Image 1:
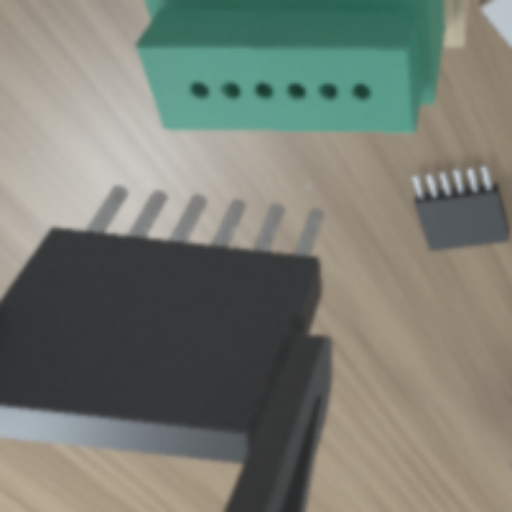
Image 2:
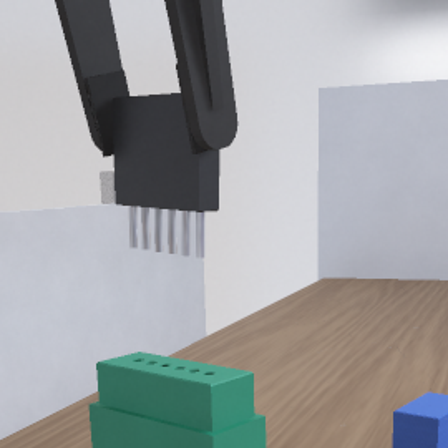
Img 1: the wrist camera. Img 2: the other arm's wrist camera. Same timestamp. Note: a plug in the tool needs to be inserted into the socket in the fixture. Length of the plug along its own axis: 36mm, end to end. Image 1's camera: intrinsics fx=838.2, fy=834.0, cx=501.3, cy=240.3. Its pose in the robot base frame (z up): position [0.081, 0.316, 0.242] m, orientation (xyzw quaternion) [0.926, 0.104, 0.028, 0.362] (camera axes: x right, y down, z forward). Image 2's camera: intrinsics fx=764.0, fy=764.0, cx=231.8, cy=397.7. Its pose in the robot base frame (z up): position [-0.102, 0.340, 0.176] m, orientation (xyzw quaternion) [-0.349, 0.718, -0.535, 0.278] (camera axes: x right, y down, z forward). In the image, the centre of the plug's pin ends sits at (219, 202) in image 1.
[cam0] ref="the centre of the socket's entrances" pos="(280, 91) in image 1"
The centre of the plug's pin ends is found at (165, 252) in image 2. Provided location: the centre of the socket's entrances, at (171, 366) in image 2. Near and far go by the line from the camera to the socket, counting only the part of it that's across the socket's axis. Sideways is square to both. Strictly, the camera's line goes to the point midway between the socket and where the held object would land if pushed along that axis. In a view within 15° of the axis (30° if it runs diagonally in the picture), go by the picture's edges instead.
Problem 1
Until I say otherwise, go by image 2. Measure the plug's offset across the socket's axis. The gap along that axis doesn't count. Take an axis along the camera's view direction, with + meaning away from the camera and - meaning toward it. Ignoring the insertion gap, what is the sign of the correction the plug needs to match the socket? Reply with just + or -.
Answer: +

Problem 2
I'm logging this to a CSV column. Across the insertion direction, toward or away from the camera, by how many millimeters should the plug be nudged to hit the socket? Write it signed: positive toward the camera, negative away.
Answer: -2.0

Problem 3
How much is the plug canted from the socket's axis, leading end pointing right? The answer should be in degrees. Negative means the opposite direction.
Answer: -2

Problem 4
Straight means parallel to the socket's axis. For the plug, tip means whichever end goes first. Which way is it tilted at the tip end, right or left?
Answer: left

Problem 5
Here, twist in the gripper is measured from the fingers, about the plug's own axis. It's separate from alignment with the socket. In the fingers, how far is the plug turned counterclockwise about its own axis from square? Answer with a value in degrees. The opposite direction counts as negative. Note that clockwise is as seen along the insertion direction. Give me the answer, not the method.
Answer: 0

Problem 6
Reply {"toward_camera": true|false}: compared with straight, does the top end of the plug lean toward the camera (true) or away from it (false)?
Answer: {"toward_camera": true}

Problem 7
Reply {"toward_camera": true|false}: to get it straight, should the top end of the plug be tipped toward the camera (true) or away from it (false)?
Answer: {"toward_camera": false}

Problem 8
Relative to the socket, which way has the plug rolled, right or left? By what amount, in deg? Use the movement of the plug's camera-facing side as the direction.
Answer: 5° left

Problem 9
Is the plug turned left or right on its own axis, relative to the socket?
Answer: Left

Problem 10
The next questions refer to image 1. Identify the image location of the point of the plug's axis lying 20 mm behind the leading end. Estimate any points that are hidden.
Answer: (161, 316)

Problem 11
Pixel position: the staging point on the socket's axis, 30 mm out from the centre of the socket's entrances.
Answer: (229, 216)

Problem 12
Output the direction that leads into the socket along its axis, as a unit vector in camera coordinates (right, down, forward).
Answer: [0.02, -0.68, 0.74]

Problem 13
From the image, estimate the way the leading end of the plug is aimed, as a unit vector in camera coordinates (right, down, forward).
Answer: [0.07, -0.67, 0.74]

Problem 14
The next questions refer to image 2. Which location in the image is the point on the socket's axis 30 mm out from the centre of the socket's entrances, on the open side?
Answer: (166, 247)

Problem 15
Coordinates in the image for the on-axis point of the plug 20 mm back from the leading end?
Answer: (164, 166)

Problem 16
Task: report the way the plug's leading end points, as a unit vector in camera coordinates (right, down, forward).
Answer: [-0.01, 0.95, 0.30]

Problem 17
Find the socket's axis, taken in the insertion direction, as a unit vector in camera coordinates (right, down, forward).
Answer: [0.03, 0.96, 0.27]

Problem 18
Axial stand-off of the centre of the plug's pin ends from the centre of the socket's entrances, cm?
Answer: 2.89 cm

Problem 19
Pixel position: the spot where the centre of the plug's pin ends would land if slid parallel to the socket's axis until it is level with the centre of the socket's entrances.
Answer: (171, 368)

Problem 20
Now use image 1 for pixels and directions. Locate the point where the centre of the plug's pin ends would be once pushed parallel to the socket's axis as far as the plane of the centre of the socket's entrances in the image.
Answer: (269, 82)
